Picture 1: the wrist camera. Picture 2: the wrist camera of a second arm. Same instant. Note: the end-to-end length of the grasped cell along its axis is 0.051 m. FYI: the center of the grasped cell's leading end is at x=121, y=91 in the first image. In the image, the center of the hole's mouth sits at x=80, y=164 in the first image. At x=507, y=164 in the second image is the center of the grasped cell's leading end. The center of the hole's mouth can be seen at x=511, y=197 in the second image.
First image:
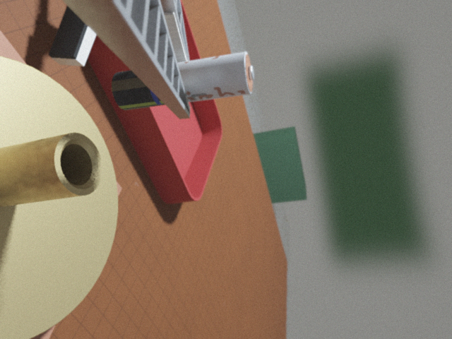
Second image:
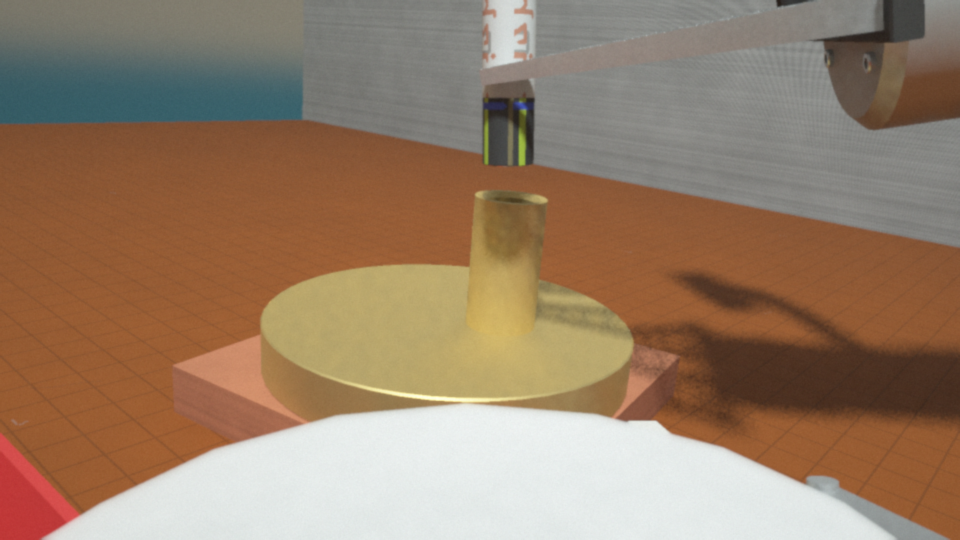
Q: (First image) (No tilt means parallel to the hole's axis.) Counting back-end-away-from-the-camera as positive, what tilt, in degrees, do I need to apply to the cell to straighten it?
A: -3 degrees

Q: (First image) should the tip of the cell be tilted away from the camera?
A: yes
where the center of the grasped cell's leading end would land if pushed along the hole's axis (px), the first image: x=91, y=99

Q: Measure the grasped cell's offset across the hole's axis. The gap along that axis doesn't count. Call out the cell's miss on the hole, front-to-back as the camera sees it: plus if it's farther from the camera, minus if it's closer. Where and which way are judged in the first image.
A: +16.3 mm

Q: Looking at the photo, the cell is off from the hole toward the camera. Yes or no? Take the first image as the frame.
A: No
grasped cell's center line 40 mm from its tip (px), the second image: x=509, y=13
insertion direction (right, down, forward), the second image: [-0.08, 0.96, 0.28]
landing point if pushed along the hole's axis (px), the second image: x=503, y=214
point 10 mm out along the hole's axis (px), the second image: x=514, y=166

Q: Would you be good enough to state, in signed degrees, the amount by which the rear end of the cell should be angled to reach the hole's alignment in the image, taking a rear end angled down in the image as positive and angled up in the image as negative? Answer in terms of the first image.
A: -5°

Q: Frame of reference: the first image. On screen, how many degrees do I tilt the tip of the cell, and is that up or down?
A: 5°, down
